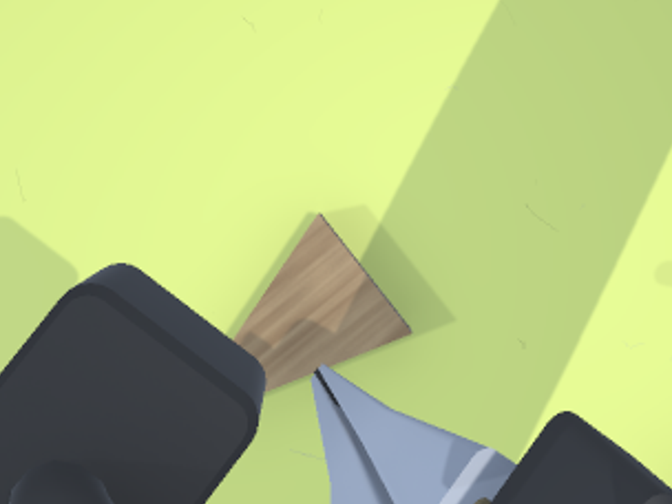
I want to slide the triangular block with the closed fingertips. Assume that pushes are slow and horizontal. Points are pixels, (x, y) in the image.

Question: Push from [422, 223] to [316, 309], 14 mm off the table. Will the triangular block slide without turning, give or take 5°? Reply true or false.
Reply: true
